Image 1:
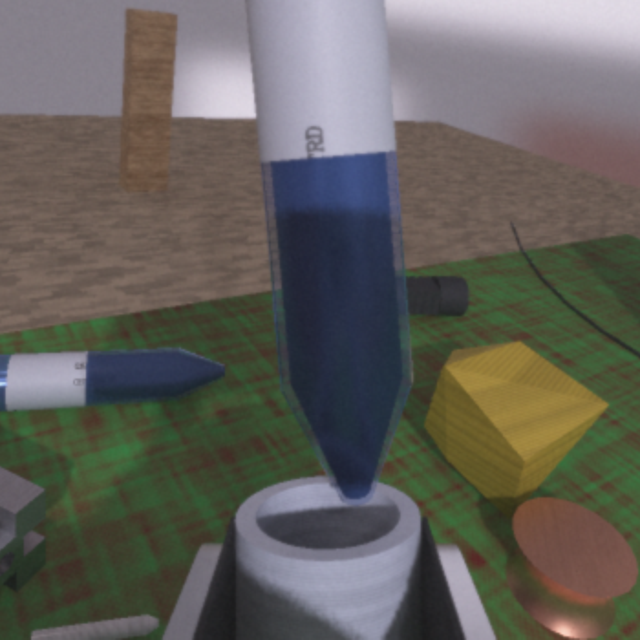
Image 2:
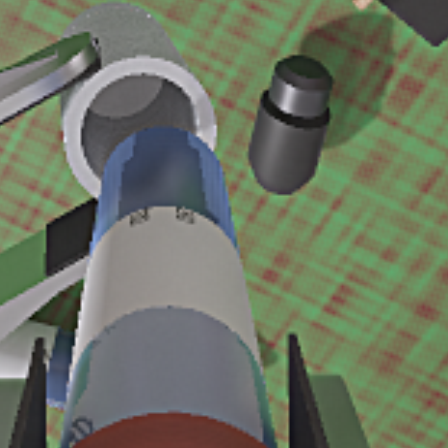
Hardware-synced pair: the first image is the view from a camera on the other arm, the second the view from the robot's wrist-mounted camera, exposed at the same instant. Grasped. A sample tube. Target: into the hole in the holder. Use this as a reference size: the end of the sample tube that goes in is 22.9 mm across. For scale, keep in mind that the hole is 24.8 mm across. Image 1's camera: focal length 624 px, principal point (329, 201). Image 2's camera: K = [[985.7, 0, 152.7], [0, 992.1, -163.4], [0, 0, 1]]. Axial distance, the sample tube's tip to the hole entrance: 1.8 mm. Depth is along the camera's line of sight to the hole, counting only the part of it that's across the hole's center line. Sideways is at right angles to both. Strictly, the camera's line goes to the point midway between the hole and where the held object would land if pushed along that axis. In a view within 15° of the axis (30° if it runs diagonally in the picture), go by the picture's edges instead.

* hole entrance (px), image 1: (327, 512)
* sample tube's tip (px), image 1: (356, 496)
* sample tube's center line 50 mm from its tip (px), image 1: (332, 213)
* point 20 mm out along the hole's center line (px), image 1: (326, 394)
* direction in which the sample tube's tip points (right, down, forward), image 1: [0.08, 0.99, 0.07]
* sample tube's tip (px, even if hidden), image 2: (162, 152)
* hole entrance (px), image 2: (141, 133)
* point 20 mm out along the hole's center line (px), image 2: (153, 167)
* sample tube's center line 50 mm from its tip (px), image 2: (164, 258)
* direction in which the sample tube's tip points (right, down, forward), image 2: [0.00, 0.00, 1.00]
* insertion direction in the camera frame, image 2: [-0.13, -0.01, 0.99]
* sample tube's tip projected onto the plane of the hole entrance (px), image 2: (161, 149)
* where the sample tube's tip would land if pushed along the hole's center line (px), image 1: (356, 506)

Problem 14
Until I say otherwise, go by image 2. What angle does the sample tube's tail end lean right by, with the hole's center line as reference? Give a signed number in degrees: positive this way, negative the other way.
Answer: -7

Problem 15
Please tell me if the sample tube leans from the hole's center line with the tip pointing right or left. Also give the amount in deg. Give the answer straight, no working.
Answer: right, 7°

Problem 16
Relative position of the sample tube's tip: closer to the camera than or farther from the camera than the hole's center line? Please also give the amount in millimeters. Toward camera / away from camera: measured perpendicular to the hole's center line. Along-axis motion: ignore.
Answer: farther, 4.7 mm

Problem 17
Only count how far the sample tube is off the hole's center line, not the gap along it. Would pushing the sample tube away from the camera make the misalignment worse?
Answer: Yes

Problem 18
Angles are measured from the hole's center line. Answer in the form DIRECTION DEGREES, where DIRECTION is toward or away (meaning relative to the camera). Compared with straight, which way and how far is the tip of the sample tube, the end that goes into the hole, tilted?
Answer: away 3

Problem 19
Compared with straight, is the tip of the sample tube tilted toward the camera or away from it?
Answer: The tip is tilted 3° away from the camera.

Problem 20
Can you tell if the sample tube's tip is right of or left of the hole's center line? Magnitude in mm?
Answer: right, 2.7 mm

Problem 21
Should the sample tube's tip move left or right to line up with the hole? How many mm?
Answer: left, 2.7 mm

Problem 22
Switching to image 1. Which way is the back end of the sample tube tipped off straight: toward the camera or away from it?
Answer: The back end is tipped toward the camera.

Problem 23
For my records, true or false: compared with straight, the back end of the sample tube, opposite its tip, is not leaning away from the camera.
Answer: True
